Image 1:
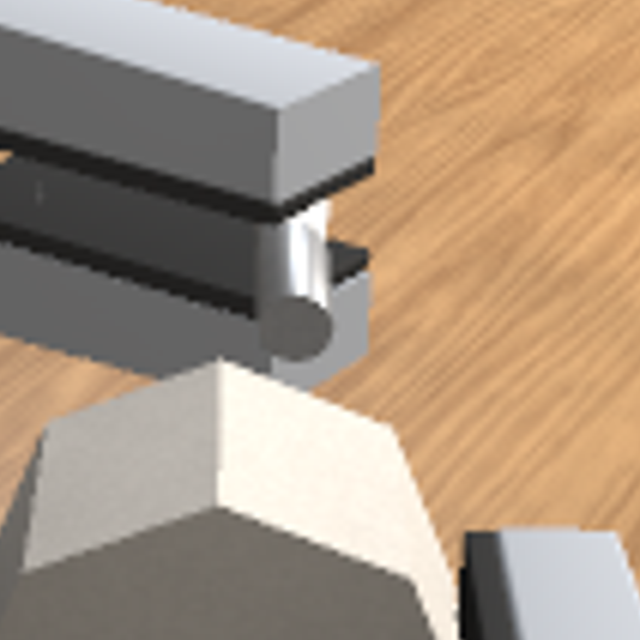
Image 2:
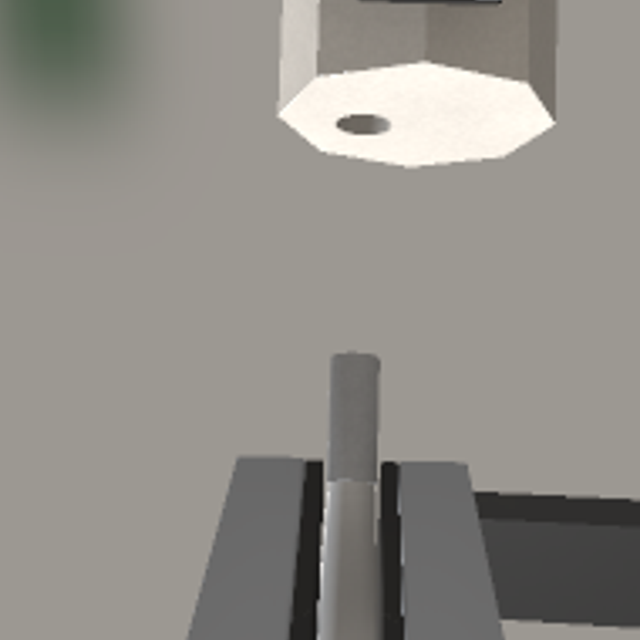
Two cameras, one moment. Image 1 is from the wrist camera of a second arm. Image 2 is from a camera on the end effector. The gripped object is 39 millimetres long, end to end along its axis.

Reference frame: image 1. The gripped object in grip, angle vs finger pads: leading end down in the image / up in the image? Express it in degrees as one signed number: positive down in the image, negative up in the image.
0
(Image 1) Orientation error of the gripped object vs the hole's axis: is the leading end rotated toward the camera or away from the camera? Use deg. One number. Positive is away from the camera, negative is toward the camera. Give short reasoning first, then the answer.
Leading end at (296, 328)
20 mm back along its center line: (291, 237)
If it were straight, that would be at (291, 237)
The difference has a component of 0.0 px away from the camera
At about 10.41 px/mm, that's 0.0 / 10.41 = 0.0 mm
Its rear end leans asin(0.0 / 20) = 0° that way
Answer: 0
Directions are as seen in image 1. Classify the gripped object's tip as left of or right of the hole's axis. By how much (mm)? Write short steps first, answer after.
Leading end at (296, 328), hole at (249, 495)
Gap along the axis ≈ 28.9 mm
Pushed straight in, it lands at (304, 494)
Its miss has a component of 55.5 px right
Scale that way ≈ 13.98 px/mm
Offset = 55.5 / 13.98 = 4.0 mm
Answer: Right, 4.0 mm
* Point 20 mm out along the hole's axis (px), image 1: (248, 376)
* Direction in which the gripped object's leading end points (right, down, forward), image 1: [0.00, 0.48, -0.88]
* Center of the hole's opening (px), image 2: (363, 125)
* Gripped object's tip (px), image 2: (355, 357)
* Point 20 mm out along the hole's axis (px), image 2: (359, 280)
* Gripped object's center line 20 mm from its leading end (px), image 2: (350, 516)
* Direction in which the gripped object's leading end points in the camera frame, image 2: [0.03, -0.99, 0.13]
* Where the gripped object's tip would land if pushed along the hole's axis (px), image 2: (362, 136)
